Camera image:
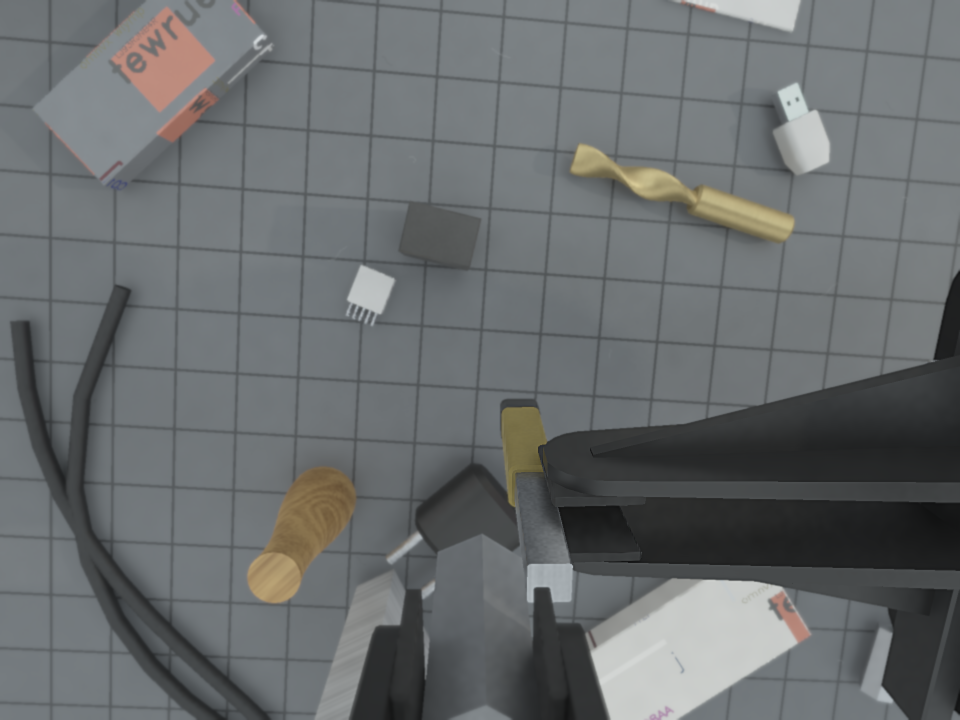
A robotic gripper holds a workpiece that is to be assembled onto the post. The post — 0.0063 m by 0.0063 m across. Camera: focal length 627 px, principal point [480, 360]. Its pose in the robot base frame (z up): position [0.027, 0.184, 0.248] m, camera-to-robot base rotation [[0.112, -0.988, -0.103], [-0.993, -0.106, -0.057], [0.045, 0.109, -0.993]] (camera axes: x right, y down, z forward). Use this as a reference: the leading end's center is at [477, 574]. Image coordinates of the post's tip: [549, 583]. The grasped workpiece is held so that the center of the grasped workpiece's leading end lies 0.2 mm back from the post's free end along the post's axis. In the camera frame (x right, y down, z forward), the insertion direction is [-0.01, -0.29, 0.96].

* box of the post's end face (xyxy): [526, 563, 572, 602]
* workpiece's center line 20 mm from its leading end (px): [478, 687]
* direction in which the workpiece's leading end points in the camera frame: [-0.01, -0.29, 0.96]
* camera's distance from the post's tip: 9.4 cm
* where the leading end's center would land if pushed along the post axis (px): [477, 573]
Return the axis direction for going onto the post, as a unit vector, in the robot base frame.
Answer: [0.19, -0.01, -0.98]
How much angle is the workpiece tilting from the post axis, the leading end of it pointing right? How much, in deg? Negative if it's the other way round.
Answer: 0
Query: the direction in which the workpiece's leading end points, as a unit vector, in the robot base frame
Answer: [0.19, -0.01, -0.98]
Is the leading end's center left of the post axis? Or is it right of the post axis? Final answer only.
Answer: left
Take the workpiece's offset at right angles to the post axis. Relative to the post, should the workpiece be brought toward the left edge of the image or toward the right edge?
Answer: It should be brought toward the right edge.
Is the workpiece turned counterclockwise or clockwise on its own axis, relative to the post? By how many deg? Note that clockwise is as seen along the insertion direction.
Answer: clockwise, 6°
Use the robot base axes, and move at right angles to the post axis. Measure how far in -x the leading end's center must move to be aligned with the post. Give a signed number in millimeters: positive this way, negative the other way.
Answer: 0.5
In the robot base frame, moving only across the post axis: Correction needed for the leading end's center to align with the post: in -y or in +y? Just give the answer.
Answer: -y
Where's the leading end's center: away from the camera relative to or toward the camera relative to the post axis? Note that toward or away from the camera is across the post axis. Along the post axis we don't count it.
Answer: toward
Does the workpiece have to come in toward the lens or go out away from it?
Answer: out
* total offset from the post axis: 10.3 mm
